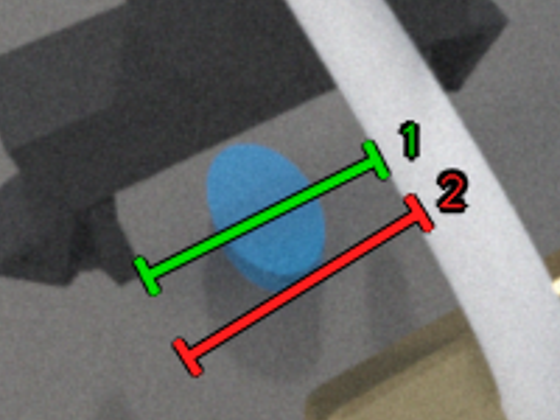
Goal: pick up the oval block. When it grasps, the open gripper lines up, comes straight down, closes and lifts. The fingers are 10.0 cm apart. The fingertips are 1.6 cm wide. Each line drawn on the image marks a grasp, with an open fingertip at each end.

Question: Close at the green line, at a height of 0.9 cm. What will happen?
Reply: It's held firmly, and lifts cleanly.
